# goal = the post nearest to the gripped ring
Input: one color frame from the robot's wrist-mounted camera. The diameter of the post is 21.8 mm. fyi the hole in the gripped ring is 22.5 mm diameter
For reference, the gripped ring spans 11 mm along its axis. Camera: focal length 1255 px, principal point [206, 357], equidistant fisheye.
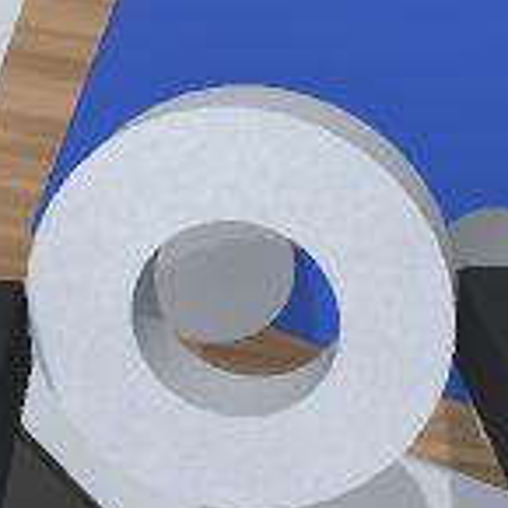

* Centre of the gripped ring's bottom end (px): [251, 286]
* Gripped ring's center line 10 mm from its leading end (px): [235, 320]
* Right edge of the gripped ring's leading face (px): [454, 319]
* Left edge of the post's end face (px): [135, 261]
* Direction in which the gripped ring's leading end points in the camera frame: [0.20, -0.41, 0.89]
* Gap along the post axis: 28.0 mm
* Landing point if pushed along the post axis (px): [256, 207]
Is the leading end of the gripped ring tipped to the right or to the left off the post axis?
Right
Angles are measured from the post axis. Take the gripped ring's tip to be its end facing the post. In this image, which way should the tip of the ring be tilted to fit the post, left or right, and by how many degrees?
Left, 8 degrees
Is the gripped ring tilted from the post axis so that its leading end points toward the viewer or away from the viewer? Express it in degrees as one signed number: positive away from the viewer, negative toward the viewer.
0
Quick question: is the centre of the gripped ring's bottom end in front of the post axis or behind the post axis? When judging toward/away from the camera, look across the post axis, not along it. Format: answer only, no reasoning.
In front
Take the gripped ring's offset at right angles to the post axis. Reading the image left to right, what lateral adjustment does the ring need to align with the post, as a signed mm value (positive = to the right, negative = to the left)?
-4.7 mm
